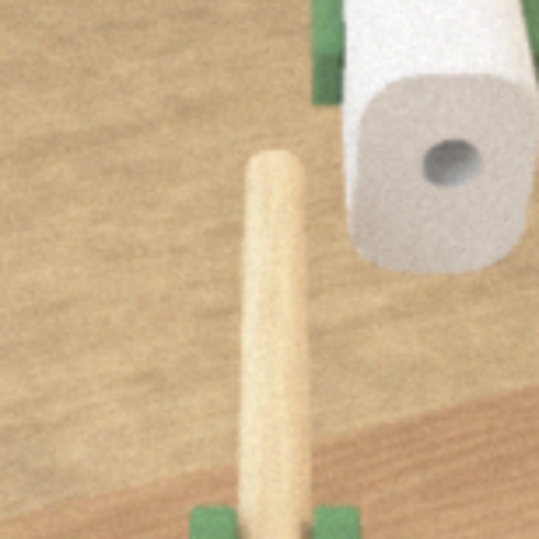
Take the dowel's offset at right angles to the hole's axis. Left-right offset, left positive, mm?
22 mm
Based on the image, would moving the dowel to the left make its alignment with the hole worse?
Yes
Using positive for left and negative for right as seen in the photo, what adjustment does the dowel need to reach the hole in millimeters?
-22 mm
